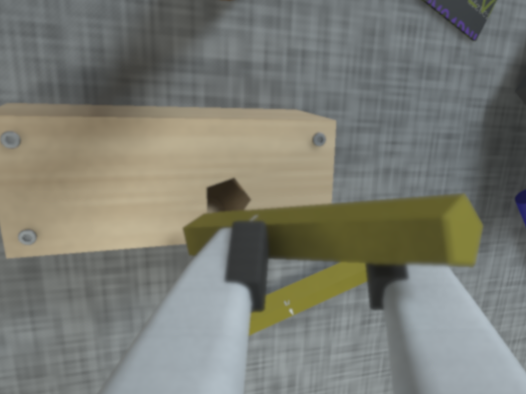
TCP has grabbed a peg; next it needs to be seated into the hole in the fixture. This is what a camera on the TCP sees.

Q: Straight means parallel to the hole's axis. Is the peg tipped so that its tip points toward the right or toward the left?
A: Its tip points toward the left.
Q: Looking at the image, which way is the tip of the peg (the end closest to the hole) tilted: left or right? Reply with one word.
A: left
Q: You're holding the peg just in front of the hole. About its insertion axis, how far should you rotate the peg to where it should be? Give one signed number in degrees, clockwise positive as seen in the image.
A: +5.8°
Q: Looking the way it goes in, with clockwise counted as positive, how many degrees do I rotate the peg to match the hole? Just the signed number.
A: +5.8
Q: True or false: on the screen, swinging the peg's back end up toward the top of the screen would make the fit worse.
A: True
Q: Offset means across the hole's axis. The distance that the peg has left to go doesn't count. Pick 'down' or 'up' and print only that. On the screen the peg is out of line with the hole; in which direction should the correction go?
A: up
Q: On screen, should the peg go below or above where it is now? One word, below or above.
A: above
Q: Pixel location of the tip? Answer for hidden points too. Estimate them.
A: [201, 237]
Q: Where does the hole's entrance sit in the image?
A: [227, 200]
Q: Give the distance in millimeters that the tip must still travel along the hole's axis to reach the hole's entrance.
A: 10.3 mm
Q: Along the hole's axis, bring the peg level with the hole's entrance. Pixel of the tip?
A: [195, 225]
